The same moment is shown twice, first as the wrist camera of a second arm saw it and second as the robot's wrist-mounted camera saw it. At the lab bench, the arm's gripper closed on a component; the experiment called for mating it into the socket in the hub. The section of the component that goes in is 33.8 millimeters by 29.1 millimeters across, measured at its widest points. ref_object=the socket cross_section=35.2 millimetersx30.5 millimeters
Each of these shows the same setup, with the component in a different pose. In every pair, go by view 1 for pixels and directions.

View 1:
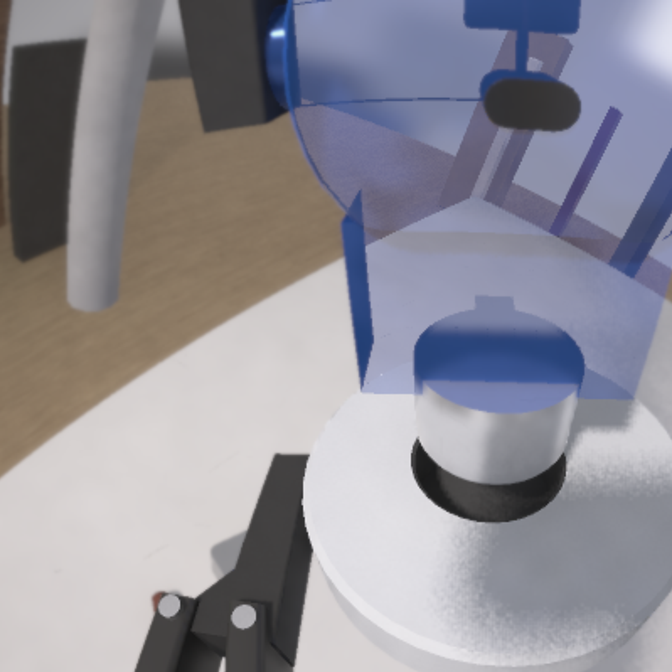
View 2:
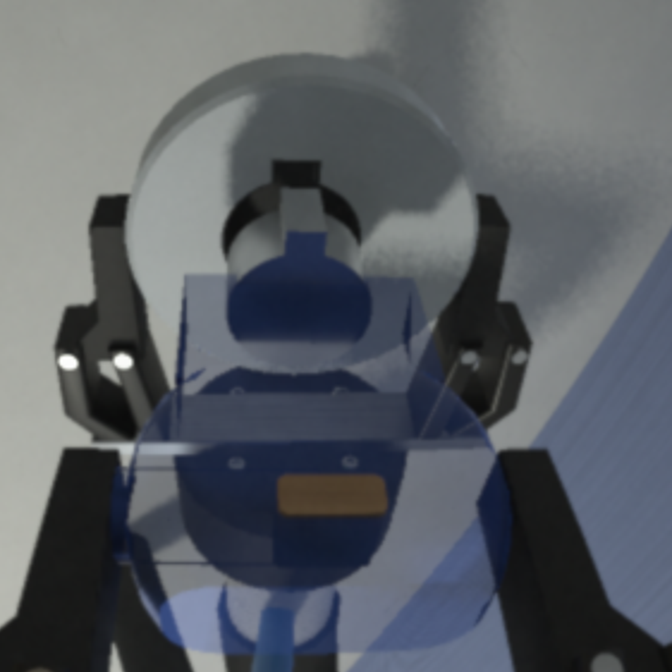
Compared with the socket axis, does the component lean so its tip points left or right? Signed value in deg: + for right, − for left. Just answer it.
0.0
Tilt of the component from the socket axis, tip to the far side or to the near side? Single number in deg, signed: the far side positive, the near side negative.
0.0
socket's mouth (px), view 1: (489, 457)
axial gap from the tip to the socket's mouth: 8.6 mm

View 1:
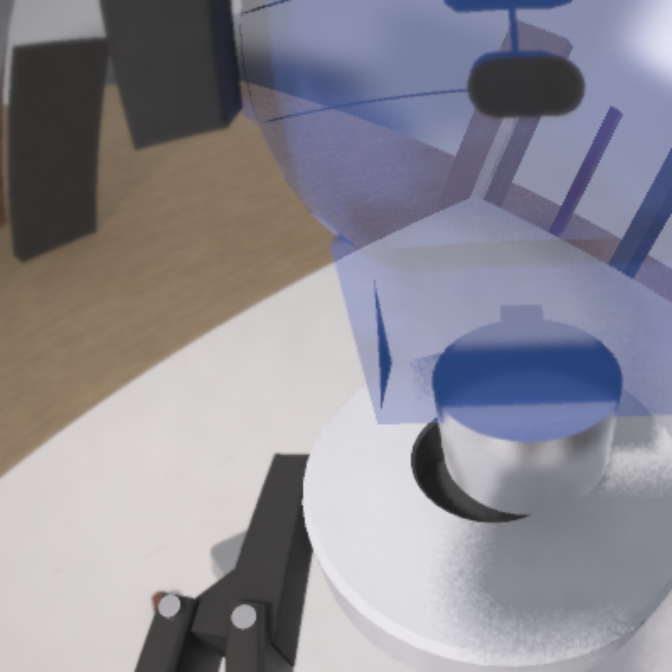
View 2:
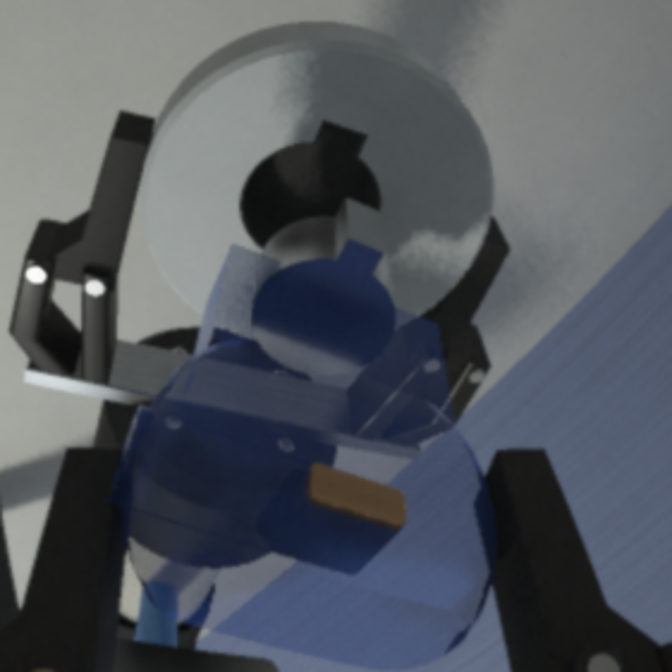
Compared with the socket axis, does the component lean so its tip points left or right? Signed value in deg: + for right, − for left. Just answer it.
6.4
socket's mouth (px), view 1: (489, 457)
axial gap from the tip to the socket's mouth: 11.8 mm

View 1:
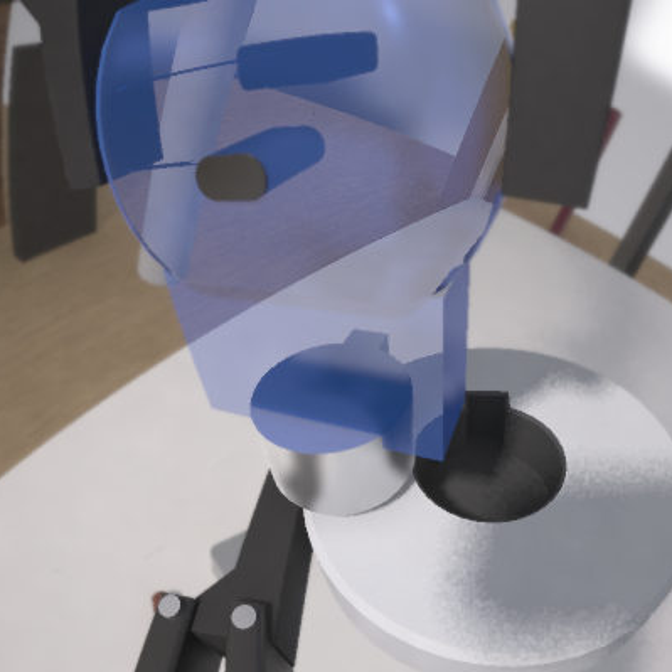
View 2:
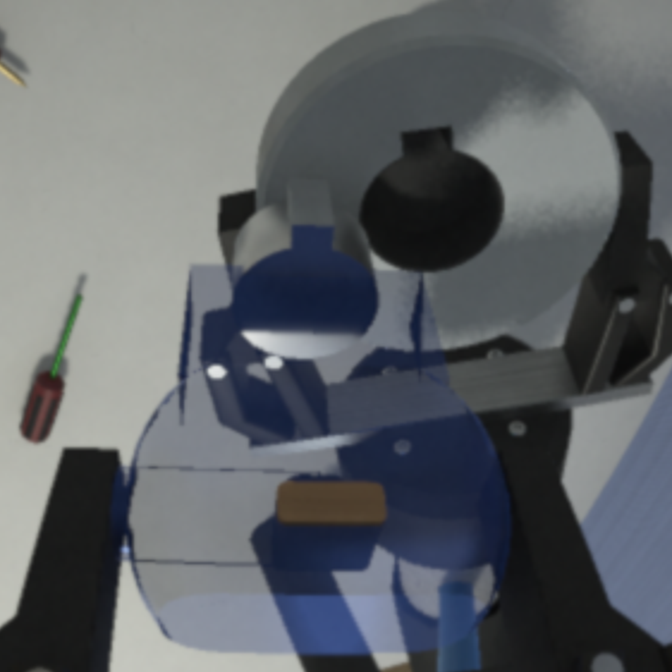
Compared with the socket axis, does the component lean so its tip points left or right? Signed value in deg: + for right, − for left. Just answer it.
0.0
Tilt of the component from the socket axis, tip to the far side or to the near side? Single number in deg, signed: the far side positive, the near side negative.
0.0
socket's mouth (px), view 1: (489, 457)
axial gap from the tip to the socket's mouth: 2.1 mm

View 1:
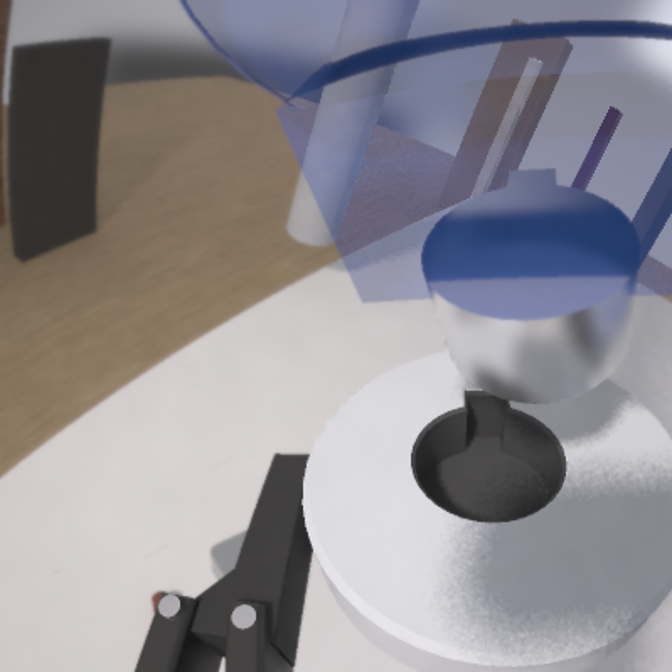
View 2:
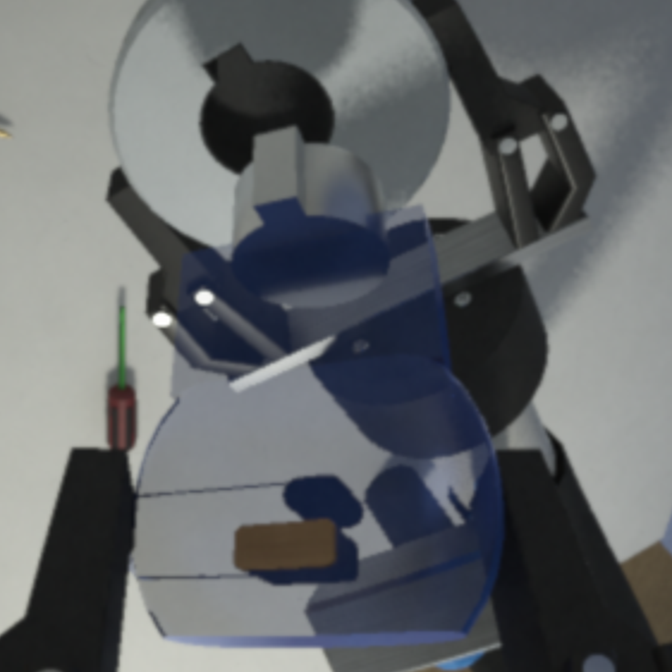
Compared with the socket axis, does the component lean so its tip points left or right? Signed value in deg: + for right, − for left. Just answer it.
9.7
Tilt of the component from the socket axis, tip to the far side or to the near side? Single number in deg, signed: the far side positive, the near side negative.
14.8
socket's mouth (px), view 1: (489, 457)
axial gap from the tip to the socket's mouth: 33.0 mm

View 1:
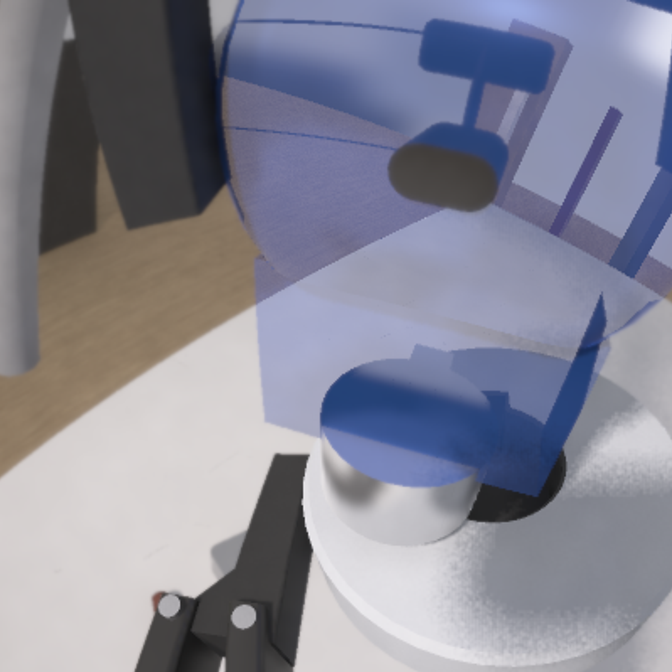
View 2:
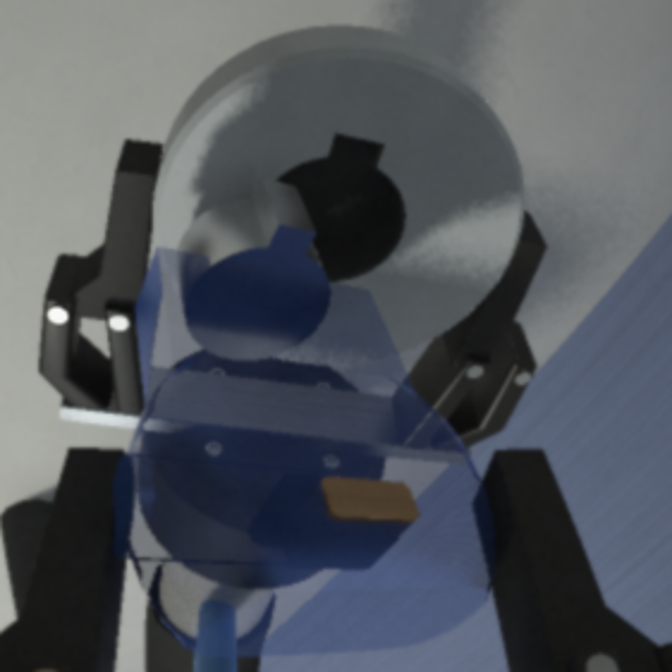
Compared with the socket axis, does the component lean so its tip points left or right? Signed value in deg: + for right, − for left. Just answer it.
-10.1
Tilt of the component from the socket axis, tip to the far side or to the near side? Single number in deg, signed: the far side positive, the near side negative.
0.0
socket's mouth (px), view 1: (489, 457)
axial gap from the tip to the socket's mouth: 3.3 mm
